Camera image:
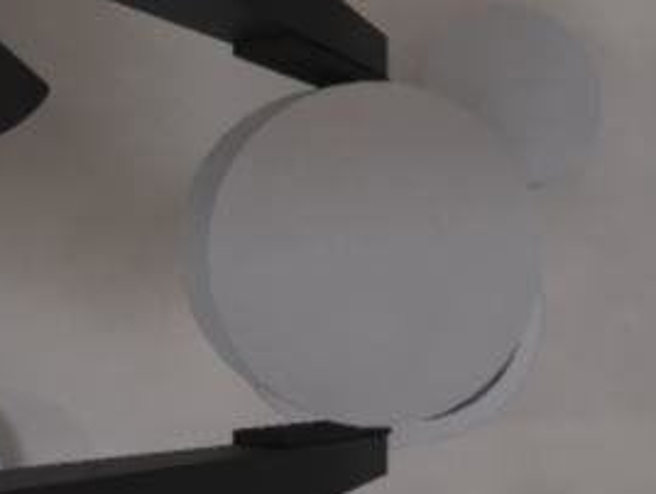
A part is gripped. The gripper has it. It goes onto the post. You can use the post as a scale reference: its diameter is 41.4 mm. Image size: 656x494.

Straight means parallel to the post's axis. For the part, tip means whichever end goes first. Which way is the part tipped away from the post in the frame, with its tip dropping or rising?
rising

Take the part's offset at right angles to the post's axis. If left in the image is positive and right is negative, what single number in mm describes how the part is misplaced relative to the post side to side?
+9.7 mm

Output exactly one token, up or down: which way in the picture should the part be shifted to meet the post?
down

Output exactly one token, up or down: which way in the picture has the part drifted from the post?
up

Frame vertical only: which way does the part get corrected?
Toward the bottom

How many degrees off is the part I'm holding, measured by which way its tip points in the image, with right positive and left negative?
-15°
